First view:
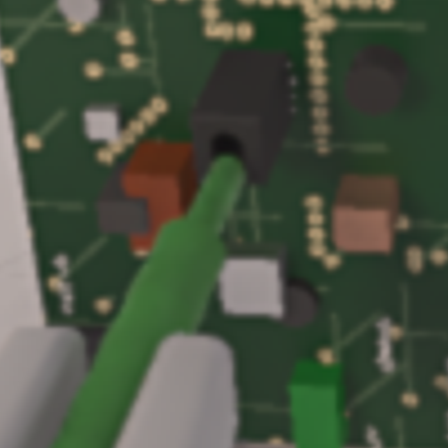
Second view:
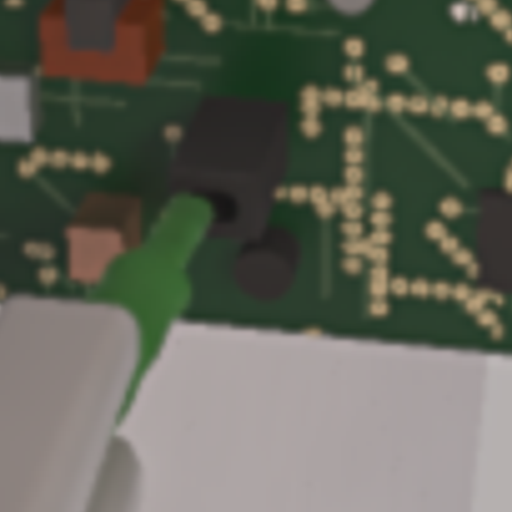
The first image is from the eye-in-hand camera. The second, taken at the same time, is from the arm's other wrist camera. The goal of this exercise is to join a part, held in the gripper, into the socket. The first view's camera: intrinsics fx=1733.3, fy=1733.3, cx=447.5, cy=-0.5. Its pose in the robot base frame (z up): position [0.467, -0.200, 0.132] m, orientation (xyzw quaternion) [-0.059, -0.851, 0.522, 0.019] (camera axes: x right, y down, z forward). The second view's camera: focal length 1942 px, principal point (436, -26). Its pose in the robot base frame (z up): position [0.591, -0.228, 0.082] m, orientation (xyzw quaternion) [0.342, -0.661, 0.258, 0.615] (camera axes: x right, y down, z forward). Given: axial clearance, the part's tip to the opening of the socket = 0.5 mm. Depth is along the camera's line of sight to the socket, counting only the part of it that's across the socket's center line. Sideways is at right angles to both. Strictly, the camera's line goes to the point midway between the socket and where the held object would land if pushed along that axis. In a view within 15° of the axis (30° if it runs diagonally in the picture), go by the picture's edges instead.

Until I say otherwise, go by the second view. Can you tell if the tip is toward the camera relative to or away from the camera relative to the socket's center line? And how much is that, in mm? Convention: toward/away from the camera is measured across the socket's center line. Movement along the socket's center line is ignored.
1 mm away
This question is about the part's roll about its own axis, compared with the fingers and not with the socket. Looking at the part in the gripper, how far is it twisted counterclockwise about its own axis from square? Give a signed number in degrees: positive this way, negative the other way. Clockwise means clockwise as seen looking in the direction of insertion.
-2
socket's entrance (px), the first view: (226, 153)
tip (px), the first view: (229, 172)
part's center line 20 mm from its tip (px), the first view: (161, 312)
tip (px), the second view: (190, 210)
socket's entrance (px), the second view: (213, 207)
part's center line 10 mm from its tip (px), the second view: (153, 273)
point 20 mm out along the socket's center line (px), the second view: (149, 350)
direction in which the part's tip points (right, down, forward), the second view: [0.17, -0.38, 0.91]
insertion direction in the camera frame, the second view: [0.13, -0.42, 0.90]
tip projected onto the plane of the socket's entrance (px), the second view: (192, 207)
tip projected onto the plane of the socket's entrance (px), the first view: (230, 169)
